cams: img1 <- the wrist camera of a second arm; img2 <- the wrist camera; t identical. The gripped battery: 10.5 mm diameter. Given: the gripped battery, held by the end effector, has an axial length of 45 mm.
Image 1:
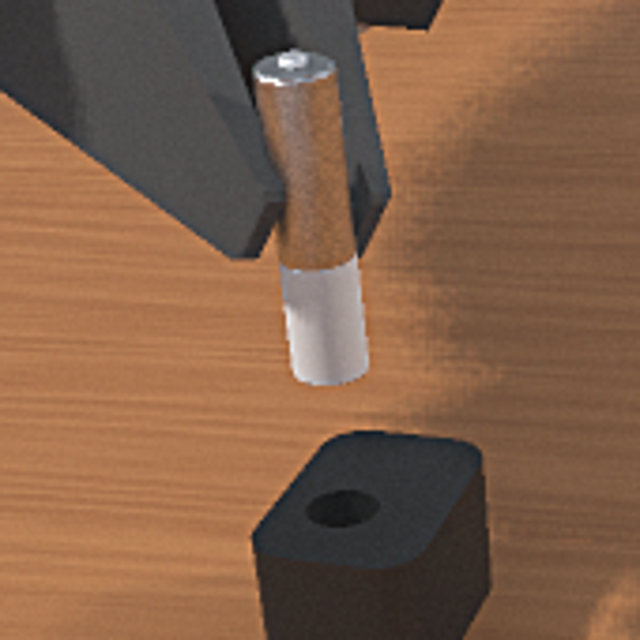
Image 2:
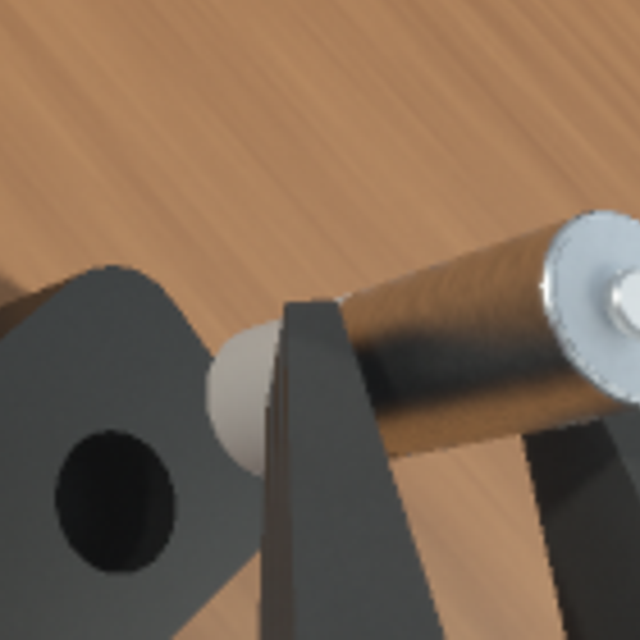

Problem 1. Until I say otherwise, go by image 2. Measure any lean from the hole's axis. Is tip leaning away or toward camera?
toward
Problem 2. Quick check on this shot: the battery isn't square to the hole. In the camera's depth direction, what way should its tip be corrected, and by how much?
Away from the camera, 2°
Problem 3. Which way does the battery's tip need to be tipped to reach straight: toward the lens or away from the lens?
Away from the lens, by 2°.
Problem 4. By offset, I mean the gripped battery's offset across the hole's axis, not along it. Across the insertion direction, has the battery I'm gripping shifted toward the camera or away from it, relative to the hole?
It has shifted away from the camera.
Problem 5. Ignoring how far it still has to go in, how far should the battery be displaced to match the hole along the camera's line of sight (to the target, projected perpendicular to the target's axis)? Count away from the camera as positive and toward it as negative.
-3 mm
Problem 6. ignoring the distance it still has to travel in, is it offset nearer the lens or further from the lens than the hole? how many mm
further from the lens, 3 mm
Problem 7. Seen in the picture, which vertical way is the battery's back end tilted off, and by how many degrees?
Up, 2°
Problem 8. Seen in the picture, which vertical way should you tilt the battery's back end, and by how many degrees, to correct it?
Down, 2°
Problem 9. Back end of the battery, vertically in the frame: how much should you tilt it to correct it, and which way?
2°, down
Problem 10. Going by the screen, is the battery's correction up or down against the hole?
The correction is down on the screen.
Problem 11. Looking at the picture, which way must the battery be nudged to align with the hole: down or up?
Down
